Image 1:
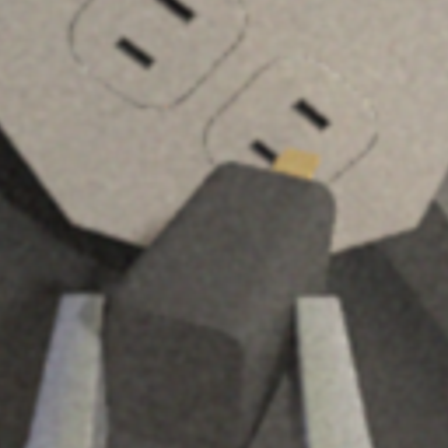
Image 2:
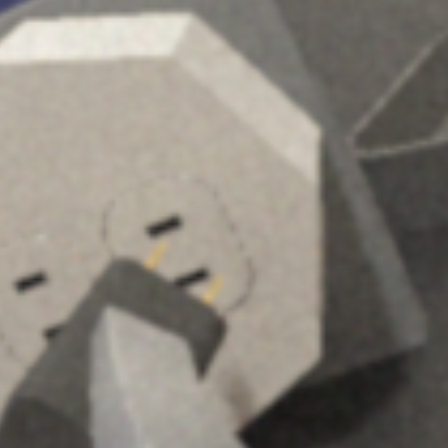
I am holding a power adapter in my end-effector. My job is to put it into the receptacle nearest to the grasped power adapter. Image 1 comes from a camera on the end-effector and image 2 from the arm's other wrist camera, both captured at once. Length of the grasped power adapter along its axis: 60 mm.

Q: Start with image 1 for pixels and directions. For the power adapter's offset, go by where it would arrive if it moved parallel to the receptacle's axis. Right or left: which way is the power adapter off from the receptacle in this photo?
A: It's off to the right.

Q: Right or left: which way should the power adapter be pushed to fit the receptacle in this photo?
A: It should be pushed to the left.

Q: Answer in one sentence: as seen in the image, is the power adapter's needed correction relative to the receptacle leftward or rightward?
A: Its needed correction is leftward.

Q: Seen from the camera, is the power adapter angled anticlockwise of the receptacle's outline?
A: Yes

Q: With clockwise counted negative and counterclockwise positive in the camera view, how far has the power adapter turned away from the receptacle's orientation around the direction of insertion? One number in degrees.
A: +37°

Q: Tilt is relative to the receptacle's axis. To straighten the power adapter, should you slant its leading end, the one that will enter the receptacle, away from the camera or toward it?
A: toward

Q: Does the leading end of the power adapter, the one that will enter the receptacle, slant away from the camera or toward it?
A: away

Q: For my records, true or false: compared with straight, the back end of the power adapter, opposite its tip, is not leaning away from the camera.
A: True

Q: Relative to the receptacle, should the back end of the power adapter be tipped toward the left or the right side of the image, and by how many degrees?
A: Toward the right side, 11 degrees

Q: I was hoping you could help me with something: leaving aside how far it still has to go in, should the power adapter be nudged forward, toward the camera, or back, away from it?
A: forward
